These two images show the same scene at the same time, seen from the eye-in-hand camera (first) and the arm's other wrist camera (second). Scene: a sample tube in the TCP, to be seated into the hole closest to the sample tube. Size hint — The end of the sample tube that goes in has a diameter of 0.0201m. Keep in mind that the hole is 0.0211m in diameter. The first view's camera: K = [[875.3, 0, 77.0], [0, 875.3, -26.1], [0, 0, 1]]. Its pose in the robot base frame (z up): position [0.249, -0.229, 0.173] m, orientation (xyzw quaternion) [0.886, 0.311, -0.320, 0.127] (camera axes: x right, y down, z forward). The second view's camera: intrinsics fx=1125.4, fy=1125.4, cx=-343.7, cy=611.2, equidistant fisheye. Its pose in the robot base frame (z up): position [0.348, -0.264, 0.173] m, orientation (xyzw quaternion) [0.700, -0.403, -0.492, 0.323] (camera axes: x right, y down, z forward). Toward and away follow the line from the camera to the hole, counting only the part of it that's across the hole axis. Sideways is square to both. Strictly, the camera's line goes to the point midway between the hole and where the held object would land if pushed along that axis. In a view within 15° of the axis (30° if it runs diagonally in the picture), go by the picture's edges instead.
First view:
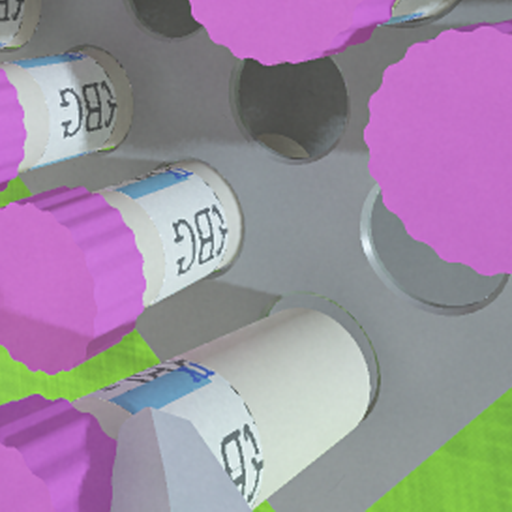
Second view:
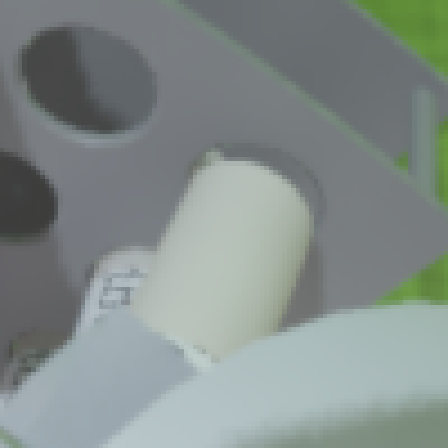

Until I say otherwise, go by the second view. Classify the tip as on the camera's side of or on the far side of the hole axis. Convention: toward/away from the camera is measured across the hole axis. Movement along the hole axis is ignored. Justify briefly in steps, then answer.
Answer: The second view: tip at (250, 211), hole at (253, 200)
The first view: tip at (311, 371), hole at (313, 359)
Let g be the gap along the axis, d the offset away from the second view's camera, and s the offset to the right in the second view
s ≈ -0.2 mm
In the second view it looks 1.7 mm out along the axis: 0.67 g + 0.75 d = 1.7
In the first view it looks 1.1 mm across the axis (down is positive): -0.84 d + 0.55 s = 1.1
Solving: g = 4.1 mm, d = -1.4 mm
Final answer: Camera's side
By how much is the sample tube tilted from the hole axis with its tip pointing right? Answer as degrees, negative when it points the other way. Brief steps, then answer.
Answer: Tip at (250, 211)
30 mm back along its center line: (191, 345)
If it were straight, that would be at (220, 357)
The difference has a component of 31.6 px left
At about 7.29 px/mm, that's 31.6 / 7.29 = 4.3 mm
Its rear end leans asin(4.3 / 30) = 8° that way, so its tip points right
Final answer: 8
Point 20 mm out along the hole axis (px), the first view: (255, 407)
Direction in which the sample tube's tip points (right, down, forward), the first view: [0.61, 0.11, 0.78]
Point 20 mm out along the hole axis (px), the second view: (236, 291)
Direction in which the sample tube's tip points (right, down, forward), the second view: [0.55, -0.79, 0.25]
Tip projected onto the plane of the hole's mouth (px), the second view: (253, 193)
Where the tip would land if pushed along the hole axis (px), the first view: (321, 362)
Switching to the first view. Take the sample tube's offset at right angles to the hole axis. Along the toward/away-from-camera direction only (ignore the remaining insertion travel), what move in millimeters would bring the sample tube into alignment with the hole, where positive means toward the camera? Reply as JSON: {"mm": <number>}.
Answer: {"mm": -0.9}
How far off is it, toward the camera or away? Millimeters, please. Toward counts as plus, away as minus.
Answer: +0.9 mm
